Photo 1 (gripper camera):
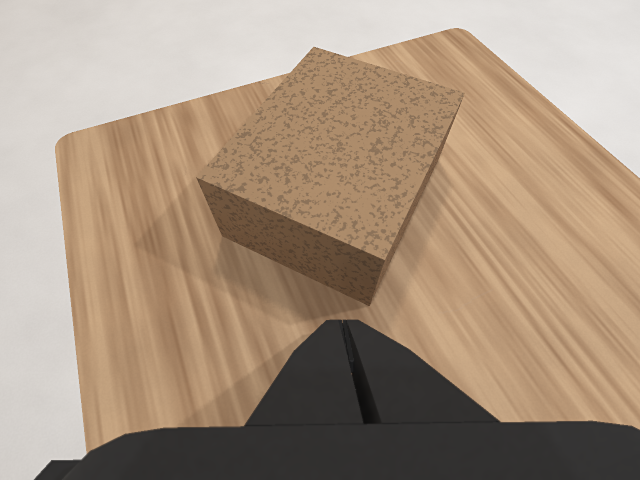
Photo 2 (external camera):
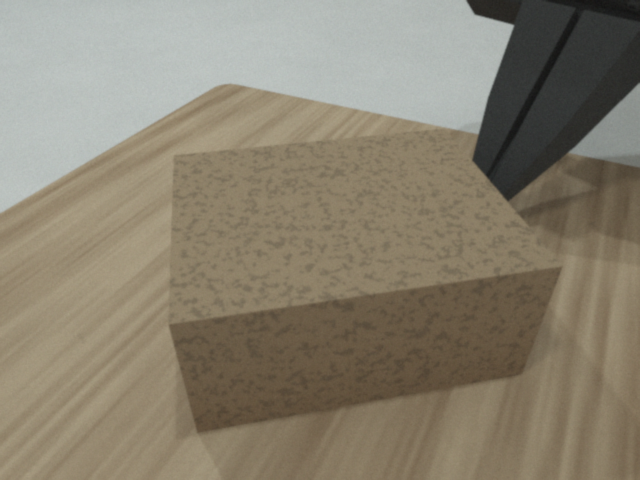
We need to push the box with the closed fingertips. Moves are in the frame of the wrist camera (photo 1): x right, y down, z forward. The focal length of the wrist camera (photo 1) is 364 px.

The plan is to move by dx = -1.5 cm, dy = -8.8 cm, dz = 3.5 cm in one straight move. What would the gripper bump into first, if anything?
The box

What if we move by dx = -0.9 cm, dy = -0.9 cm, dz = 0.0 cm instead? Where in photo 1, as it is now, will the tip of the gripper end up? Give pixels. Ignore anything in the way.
(319, 301)

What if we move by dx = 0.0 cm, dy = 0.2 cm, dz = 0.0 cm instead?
(341, 330)
